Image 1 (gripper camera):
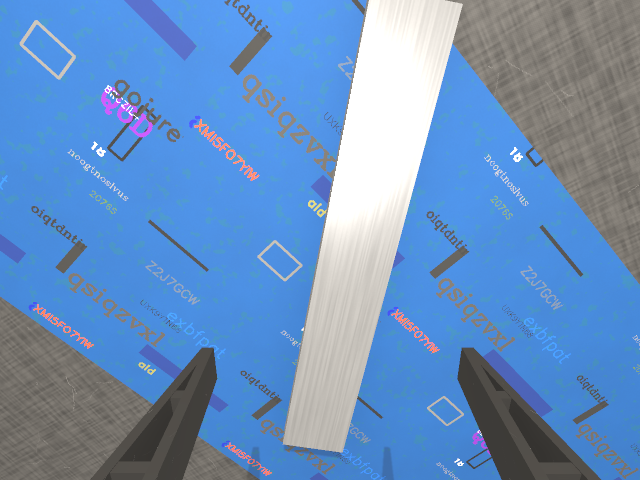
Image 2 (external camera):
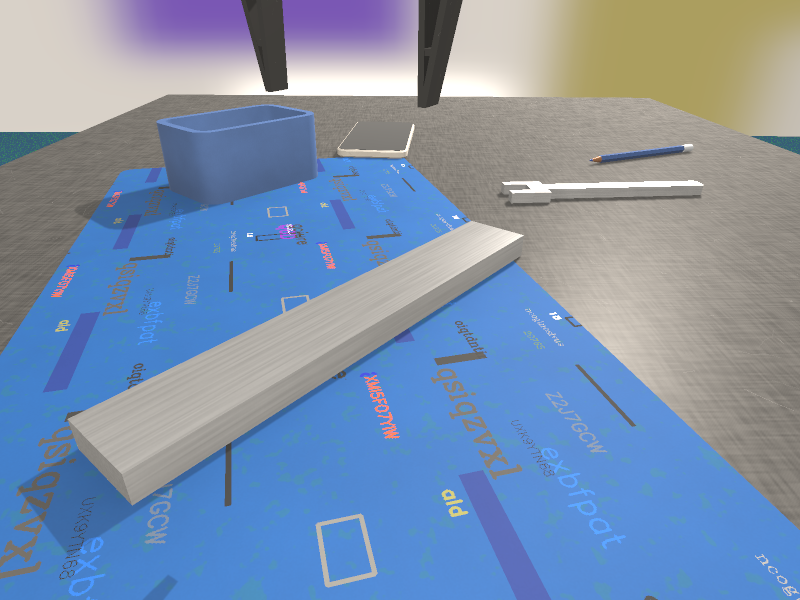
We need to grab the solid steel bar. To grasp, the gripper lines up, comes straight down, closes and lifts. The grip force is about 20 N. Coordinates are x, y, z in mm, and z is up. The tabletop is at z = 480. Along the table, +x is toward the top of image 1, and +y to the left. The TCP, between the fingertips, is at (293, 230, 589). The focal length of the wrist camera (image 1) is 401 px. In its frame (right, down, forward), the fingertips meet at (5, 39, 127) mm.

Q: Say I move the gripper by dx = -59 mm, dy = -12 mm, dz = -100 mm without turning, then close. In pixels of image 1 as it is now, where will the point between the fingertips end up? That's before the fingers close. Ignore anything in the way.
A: (349, 336)

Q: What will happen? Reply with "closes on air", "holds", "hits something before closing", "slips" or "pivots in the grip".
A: pivots in the grip
